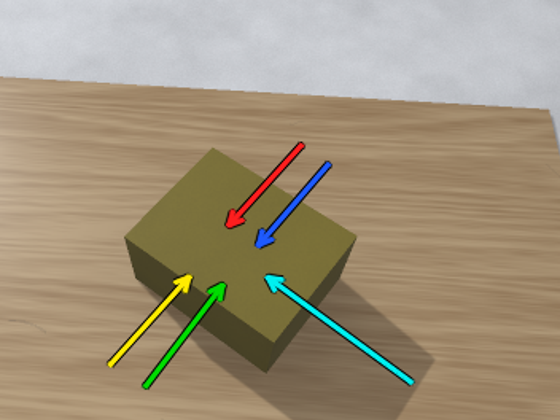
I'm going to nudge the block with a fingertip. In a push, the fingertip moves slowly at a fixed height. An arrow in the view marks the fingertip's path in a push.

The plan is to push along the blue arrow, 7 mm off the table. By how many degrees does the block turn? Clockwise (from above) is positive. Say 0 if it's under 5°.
0
